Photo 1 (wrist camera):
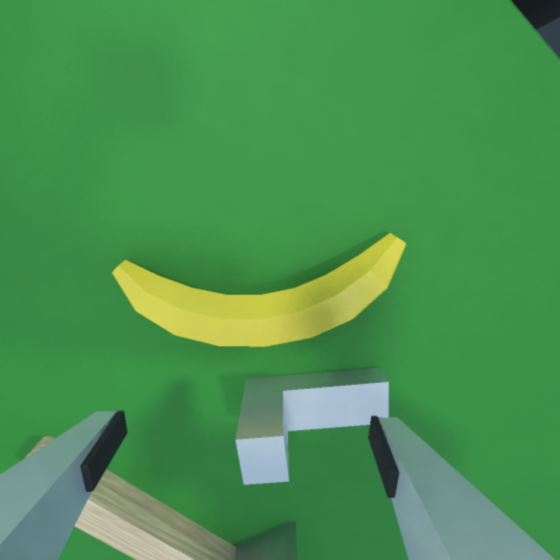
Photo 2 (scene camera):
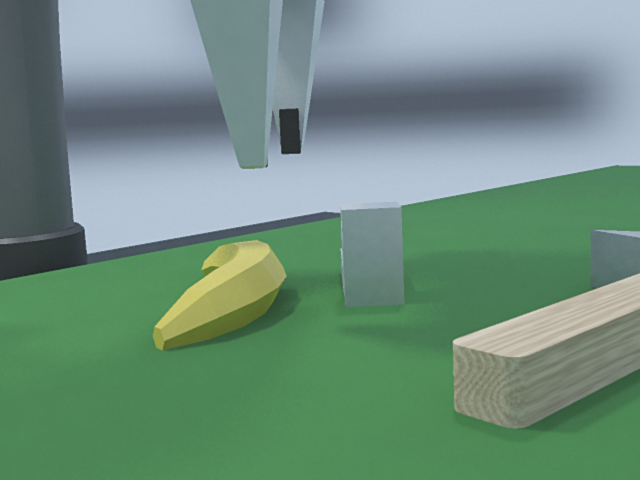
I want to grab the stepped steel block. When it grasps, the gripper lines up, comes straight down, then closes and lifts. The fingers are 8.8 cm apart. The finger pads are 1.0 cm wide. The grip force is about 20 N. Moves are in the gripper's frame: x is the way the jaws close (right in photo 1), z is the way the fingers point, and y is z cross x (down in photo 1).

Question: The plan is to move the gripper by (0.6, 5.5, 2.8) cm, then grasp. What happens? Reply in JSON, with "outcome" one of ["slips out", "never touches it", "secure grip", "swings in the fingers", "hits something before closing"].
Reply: {"outcome": "secure grip"}
